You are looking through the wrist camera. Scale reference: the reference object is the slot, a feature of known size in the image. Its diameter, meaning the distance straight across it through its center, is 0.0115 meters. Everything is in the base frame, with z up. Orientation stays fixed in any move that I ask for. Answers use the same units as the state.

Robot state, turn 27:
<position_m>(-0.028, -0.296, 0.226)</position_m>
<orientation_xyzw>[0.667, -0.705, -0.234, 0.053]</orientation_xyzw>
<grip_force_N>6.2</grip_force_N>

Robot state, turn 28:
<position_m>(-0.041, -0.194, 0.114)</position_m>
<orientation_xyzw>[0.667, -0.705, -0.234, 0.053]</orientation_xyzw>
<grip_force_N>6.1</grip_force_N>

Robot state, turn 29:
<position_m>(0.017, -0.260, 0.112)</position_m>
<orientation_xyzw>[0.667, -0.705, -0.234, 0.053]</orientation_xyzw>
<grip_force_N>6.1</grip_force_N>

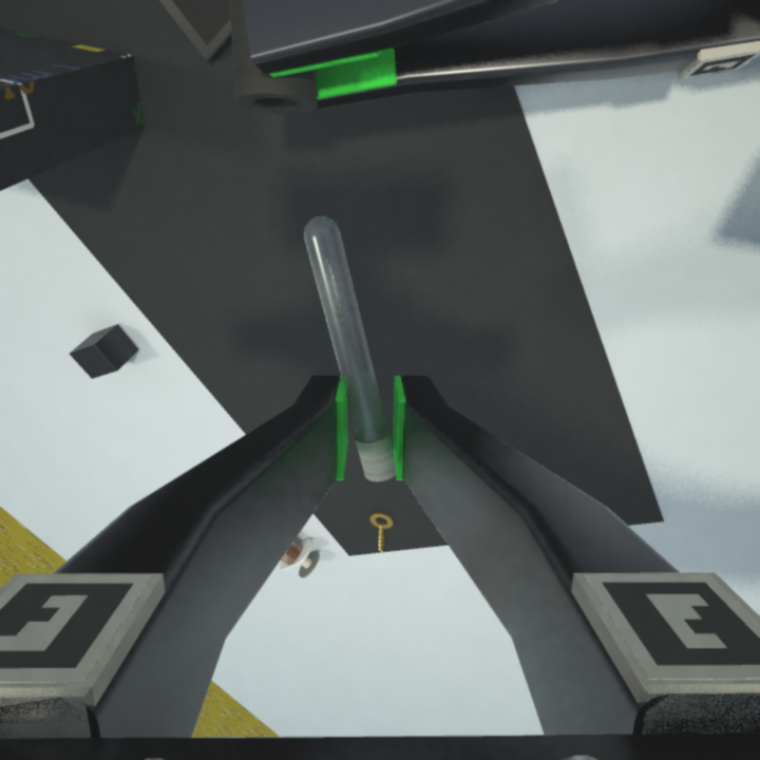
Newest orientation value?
[0.667, -0.705, -0.234, 0.053]
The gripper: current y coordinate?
-0.260
